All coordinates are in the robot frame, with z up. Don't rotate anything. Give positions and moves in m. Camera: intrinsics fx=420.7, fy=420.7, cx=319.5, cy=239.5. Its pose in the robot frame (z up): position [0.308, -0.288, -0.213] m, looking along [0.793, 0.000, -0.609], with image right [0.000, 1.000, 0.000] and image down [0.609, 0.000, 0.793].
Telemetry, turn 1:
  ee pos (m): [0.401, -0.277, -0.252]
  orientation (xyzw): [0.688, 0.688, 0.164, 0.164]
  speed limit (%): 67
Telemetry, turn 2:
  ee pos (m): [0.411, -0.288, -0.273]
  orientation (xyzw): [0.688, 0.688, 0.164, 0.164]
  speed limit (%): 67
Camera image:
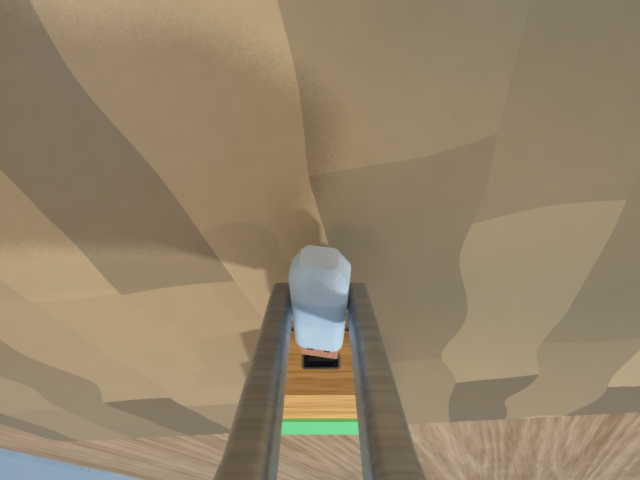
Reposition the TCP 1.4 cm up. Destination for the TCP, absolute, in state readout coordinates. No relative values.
[0.411, -0.288, -0.259]
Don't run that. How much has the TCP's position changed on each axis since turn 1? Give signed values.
[0.010, -0.011, -0.021]
